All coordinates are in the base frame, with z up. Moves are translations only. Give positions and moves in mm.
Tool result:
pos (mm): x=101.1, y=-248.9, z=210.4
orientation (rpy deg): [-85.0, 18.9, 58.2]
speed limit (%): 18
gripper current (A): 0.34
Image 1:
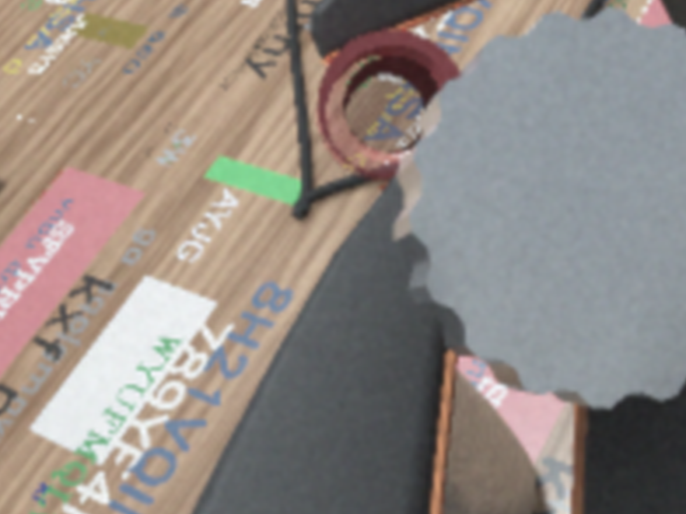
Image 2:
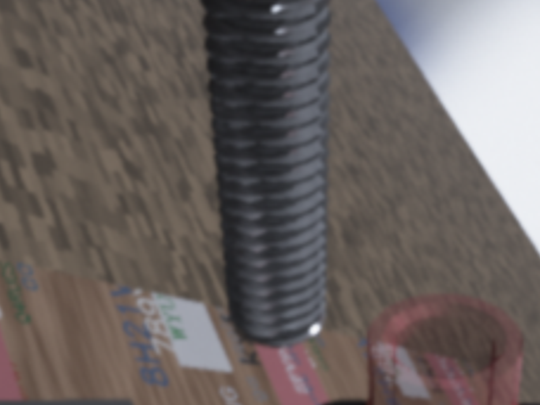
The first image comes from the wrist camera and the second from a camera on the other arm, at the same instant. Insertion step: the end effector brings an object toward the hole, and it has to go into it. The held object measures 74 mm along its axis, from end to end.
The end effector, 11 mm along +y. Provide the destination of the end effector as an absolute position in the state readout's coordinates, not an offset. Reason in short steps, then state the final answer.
Now at x=101.1, y=-248.9, z=210.4
Move by x=0.0, y=11.0, z=0.0
x: 101.1 + 0.0 = 101.1
y: -248.9 + 11.0 = -237.9
z: 210.4 + 0.0 = 210.4
Answer: x=101.1, y=-237.9, z=210.4
